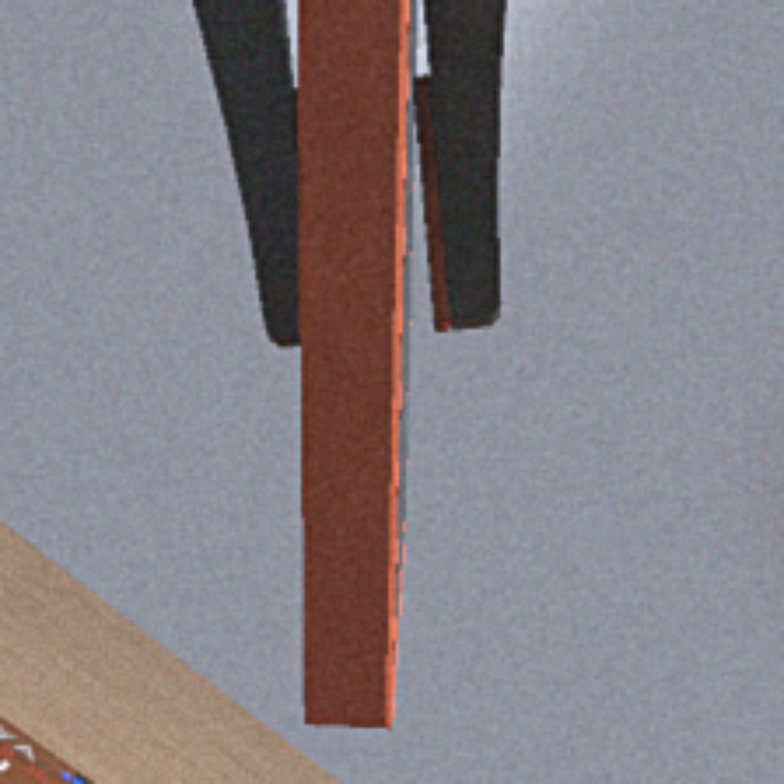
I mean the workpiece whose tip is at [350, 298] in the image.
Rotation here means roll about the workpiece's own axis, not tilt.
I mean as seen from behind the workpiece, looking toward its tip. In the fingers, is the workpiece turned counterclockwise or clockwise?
counterclockwise
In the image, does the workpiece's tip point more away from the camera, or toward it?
toward
